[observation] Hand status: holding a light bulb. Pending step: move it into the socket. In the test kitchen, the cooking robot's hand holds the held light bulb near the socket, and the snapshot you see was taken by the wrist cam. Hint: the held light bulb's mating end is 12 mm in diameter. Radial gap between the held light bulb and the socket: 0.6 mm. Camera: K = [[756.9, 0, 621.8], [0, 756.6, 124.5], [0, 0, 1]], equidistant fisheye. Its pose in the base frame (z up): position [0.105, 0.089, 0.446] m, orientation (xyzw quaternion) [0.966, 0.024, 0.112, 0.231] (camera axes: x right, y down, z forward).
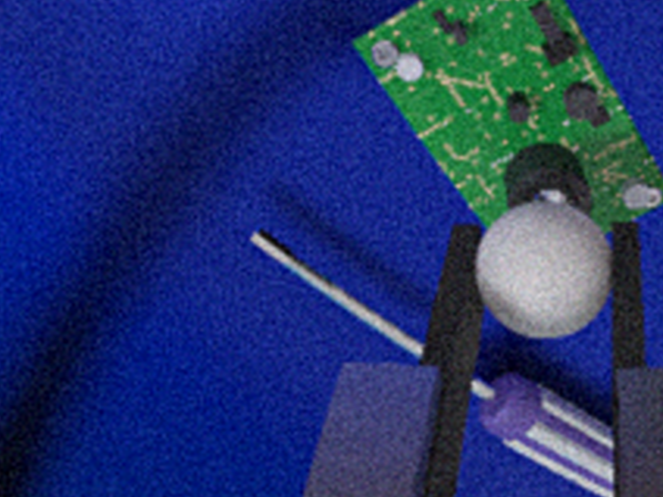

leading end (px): (554, 212)
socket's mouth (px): (550, 206)
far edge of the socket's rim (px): (556, 229)
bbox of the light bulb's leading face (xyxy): [529, 189, 579, 235]
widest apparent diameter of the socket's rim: 58 px
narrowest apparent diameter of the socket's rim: 48 px
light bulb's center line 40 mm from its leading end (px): (539, 302)
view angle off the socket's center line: 33.9°
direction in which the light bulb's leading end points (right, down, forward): [-0.01, -0.30, 0.96]
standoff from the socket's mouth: 2 mm
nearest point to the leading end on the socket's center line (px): (551, 210)
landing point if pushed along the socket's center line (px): (553, 208)
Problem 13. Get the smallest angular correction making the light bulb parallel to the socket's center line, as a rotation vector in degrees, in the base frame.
[9, 12, 0]
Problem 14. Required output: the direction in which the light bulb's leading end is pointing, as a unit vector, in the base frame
[0.21, -0.16, -0.97]
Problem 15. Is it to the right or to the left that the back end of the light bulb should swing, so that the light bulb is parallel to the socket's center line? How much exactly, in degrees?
right, 9.3°
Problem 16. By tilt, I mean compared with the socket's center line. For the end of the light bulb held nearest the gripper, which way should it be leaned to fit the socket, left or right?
right
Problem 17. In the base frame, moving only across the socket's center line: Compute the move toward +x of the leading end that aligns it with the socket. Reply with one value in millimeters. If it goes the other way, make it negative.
-1
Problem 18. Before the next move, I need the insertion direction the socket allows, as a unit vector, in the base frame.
[0.00, 0.00, -1.00]
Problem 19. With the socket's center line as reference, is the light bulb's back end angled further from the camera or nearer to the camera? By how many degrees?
nearer, 11.9°
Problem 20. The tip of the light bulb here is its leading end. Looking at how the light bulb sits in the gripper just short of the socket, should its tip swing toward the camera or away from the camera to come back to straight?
Its tip should swing 11.9° toward the camera.
